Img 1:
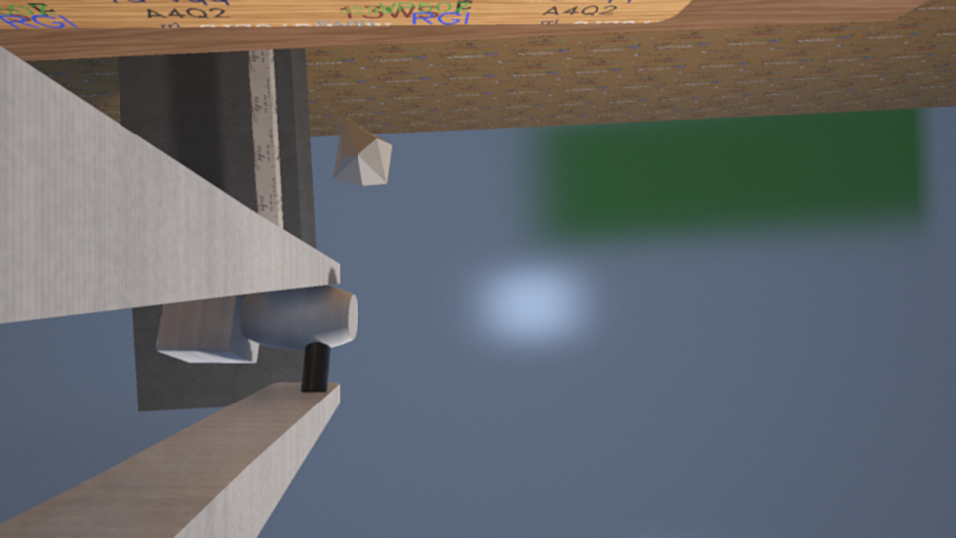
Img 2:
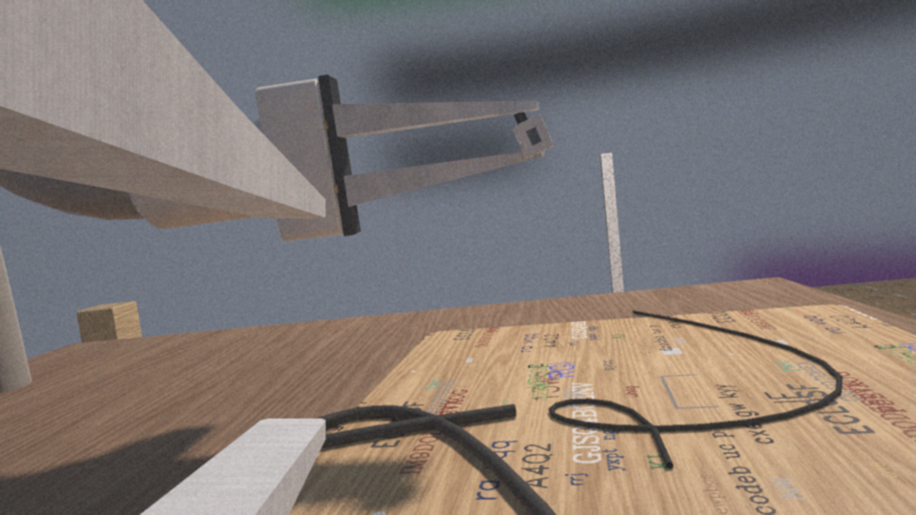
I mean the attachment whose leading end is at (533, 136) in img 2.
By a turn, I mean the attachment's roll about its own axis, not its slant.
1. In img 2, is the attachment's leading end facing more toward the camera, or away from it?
toward
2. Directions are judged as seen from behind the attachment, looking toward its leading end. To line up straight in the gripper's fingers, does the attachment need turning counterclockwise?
yes
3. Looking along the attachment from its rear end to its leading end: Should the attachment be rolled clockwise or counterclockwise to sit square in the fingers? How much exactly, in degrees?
18° counterclockwise
